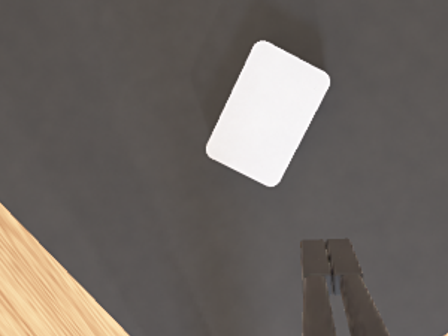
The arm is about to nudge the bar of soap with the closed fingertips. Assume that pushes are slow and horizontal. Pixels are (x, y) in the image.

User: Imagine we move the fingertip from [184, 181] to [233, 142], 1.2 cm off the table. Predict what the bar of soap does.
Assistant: It slides along with almost no turn.
